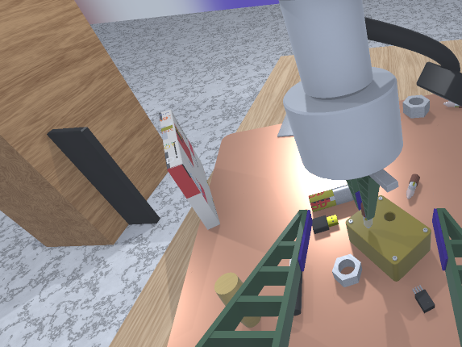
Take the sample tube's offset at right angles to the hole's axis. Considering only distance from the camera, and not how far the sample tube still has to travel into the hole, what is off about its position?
It is too close to the camera
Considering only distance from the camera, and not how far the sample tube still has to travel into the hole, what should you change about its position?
Move it farther from the camera
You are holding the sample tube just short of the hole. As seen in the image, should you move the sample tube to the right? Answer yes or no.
Yes
